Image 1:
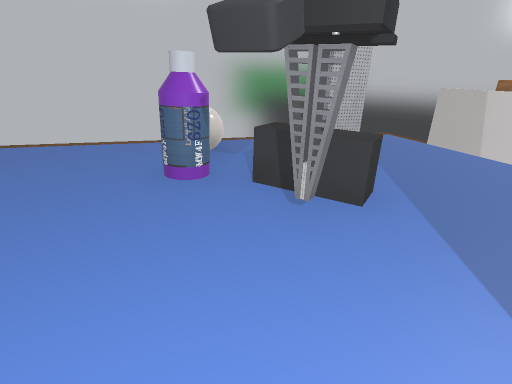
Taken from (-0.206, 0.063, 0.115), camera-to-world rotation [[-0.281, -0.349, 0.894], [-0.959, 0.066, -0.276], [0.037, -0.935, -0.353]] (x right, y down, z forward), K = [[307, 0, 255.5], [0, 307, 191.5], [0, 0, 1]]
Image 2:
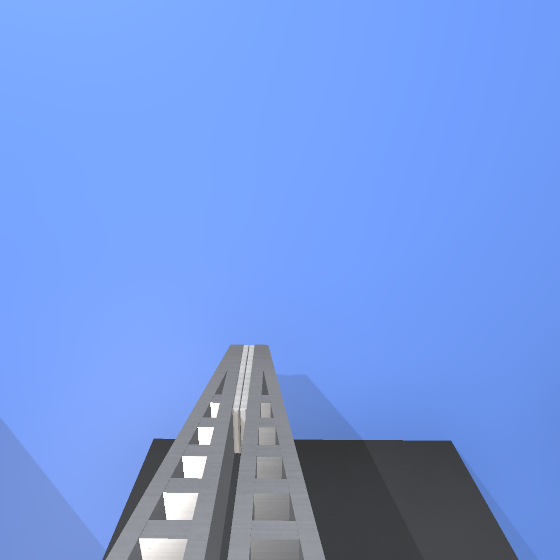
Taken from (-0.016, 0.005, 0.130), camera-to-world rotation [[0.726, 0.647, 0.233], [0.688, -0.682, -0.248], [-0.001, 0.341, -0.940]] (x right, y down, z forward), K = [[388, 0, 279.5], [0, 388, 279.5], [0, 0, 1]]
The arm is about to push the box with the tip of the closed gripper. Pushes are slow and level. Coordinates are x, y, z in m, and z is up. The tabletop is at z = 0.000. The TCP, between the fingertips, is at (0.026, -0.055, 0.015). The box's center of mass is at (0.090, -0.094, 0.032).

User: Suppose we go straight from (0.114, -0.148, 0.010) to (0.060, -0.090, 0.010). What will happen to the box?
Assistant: It slides, and turns clockwise by about 30° (seen from above).
